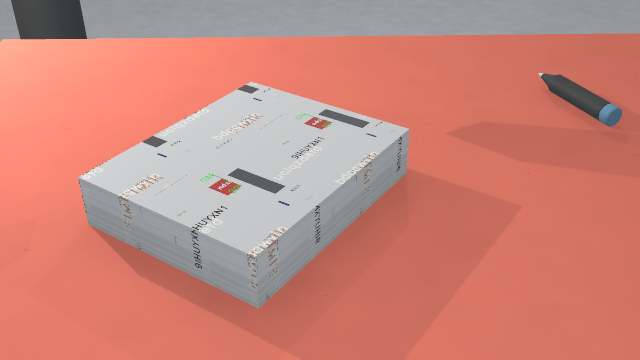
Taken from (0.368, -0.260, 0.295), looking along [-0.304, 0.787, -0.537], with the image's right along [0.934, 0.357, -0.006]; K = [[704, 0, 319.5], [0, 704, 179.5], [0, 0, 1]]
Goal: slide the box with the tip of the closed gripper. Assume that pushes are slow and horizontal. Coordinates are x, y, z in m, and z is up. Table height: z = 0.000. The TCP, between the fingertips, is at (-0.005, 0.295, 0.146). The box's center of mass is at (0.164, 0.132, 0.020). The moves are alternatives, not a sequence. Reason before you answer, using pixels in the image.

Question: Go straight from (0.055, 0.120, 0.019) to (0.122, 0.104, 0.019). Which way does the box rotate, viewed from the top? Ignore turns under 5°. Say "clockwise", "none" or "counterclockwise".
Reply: Center of mass: (254, 175)
Path: (119, 157) to (184, 184)
Looking along the push, its line passes 0.037 m right of the center of mass.
Pushing on the right turns it counterclockwise.
Answer: counterclockwise

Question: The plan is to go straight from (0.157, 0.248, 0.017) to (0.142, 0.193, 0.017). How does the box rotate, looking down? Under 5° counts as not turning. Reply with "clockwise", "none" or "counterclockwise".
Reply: Center of mass: (254, 175)
Path: (304, 110) to (262, 135)
Looking along the push, its line passes 0.038 m right of the center of mass.
Pushing on the right turns it counterclockwise.
Answer: counterclockwise

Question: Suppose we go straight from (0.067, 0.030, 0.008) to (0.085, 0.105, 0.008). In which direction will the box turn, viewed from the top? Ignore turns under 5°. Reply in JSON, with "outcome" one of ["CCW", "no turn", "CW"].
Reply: Center of mass: (254, 175)
Path: (59, 237) to (143, 185)
Looking along the push, its line passes 0.072 m left of the center of mass.
Pushing on the left turns it clockwise.
Answer: {"outcome": "CW"}

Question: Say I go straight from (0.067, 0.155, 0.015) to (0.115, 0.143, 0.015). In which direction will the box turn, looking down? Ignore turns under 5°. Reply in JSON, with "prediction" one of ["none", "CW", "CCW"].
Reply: Center of mass: (254, 175)
Path: (158, 143) to (203, 160)
The line of the push goes through the center of mass.
That leaves almost no lever to turn it.
Answer: {"prediction": "none"}
